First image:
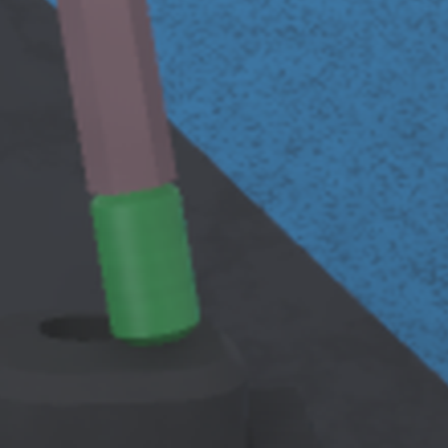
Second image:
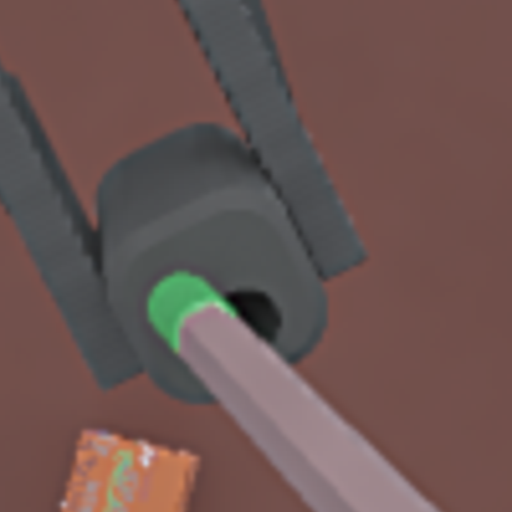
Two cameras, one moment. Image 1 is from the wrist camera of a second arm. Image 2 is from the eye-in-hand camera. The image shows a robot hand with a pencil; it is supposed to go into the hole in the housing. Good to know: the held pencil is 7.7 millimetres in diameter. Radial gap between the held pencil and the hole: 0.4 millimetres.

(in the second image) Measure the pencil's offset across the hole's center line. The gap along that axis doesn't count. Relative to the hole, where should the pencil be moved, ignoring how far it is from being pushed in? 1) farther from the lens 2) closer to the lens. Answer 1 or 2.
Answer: 1

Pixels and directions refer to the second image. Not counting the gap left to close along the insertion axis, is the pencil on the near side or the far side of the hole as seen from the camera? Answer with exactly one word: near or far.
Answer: near
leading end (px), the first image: x=158, y=336
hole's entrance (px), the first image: x=84, y=327
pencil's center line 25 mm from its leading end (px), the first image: x=112, y=61
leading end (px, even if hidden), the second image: x=178, y=303
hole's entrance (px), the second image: x=246, y=322
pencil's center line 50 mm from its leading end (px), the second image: x=311, y=445
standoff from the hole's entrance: 0.9 mm
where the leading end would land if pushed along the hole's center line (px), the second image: x=177, y=301
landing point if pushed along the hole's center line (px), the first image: x=157, y=345
